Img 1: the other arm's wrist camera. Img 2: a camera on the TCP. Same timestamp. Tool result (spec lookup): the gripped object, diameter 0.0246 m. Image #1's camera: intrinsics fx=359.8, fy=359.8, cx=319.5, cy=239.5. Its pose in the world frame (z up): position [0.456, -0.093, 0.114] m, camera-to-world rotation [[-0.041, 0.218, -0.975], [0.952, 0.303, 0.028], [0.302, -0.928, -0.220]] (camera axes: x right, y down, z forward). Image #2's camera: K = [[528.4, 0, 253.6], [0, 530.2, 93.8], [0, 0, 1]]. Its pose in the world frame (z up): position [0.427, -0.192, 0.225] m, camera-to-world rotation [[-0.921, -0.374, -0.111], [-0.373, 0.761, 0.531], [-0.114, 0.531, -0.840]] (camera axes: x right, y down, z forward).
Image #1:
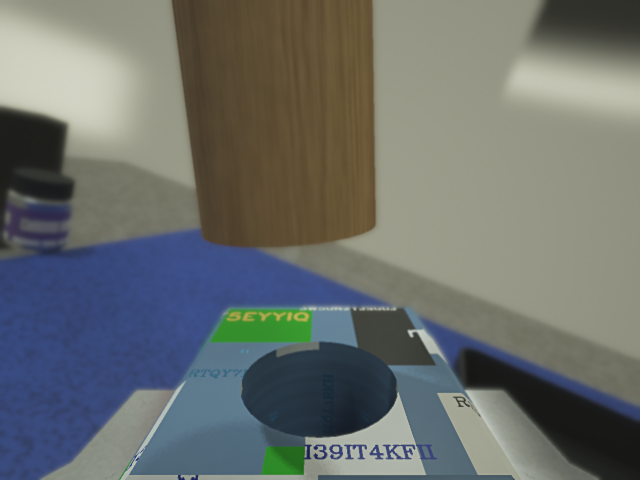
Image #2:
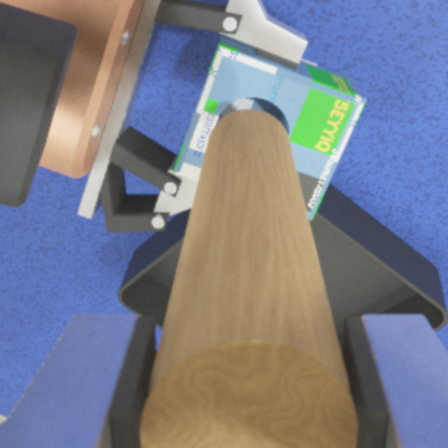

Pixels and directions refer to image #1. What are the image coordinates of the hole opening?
[319, 379]
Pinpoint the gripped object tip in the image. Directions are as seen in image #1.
[290, 226]
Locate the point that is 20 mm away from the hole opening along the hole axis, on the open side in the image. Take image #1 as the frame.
[319, 265]
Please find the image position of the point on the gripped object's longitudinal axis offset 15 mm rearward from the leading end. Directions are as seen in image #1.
[282, 117]
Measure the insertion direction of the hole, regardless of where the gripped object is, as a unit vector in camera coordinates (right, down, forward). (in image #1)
[0.00, 0.98, 0.22]
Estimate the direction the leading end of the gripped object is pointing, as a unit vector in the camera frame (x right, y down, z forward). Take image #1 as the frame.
[0.05, 0.97, 0.23]
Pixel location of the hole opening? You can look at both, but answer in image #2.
[252, 133]
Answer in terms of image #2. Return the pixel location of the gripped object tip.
[248, 149]
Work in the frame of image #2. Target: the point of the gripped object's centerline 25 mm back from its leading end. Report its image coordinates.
[248, 182]
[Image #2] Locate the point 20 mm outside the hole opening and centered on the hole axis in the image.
[252, 155]
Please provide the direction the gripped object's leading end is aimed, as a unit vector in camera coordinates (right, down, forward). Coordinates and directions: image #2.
[-0.01, -0.23, 0.97]
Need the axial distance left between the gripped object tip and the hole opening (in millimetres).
27
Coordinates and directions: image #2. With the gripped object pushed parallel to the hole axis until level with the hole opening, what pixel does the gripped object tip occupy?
[249, 120]
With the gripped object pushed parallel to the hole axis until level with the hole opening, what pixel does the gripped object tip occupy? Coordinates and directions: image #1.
[293, 389]
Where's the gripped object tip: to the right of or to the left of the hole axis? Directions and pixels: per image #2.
left
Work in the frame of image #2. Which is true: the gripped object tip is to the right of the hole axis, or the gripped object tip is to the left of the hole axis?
left
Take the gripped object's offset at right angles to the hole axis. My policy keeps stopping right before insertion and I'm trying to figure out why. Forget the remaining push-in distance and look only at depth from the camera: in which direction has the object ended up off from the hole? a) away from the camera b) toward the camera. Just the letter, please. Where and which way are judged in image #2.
b
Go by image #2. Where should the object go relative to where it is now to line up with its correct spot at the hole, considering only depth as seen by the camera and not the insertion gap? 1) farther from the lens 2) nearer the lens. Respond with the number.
1
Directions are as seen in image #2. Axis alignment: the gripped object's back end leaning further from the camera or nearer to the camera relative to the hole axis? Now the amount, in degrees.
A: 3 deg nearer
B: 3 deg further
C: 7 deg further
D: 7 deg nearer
A
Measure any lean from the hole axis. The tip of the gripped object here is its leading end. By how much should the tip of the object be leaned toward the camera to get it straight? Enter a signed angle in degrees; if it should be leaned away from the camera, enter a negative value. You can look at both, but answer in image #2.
3°
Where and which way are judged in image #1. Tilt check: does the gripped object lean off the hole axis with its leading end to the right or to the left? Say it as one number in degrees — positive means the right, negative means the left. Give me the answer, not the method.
3
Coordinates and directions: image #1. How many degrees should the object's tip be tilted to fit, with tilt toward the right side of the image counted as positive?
-3°
